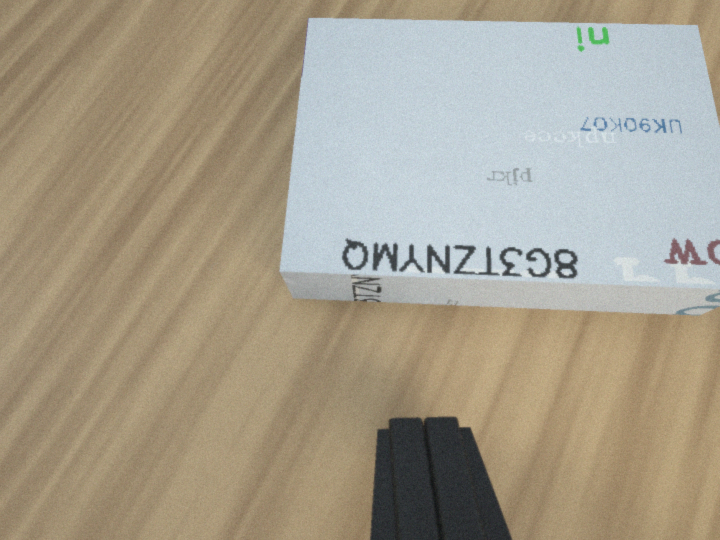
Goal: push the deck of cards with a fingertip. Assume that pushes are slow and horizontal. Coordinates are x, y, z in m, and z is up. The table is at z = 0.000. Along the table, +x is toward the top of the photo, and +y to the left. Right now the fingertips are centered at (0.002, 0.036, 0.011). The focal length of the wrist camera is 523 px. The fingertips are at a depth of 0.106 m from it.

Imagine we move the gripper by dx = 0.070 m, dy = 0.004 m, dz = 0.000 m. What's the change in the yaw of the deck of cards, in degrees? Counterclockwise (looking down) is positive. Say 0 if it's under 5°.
-31
